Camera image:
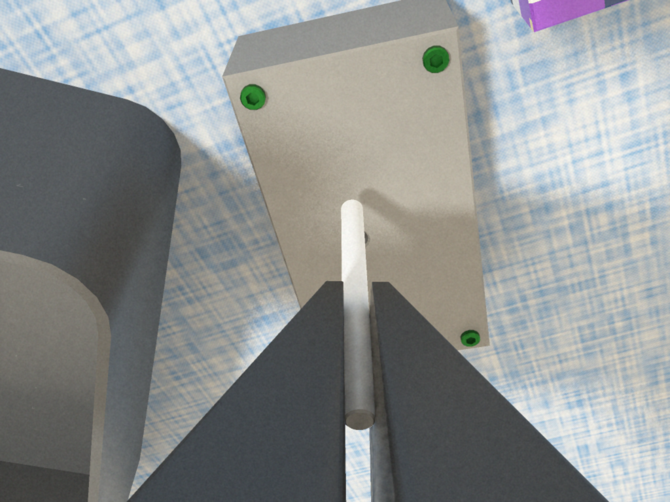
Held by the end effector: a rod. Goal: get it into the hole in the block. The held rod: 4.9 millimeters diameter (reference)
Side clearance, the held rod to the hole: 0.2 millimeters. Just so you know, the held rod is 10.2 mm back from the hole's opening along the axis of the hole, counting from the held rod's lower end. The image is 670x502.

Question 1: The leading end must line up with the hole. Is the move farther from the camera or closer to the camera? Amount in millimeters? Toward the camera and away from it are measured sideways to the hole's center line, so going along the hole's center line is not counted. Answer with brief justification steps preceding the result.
Leading end at [351, 207], hole at [357, 239]
Gap along the axis ≈ 10.2 mm
Pushed straight in, it lands at [351, 184]
Its miss has a component of 54.8 px closer to the camera
Scale that way ≈ 3.33 px/mm
Offset = 54.8 / 3.33 = 16.5 mm
Answer: Farther, 16.5 mm
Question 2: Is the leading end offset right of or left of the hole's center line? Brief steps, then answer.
Leading end at [351, 207], hole at [357, 239]
Gap along the axis ≈ 10.2 mm
Pushed straight in, it lands at [351, 184]
Its miss has a component of 4.7 px left
Scale that way ≈ 4.0 px/mm
Offset = 4.7 / 4.0 = 1.2 mm
Answer: Left
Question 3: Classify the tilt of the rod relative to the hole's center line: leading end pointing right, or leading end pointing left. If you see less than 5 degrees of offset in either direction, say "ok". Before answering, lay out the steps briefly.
Leading end at [351, 207]
50 mm back along its center line: [357, 371]
If it were straight, that would be at [356, 372]
The difference has a component of 1.7 px right
At about 6.04 px/mm, that's 1.7 / 6.04 = 0.3 mm
Its rear end leans asin(0.3 / 50) = 0° that way
Answer: ok
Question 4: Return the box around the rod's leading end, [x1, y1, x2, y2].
[341, 198, 362, 216]
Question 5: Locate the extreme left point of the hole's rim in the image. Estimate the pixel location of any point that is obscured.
[347, 239]
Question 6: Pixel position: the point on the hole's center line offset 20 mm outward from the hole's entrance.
[359, 289]
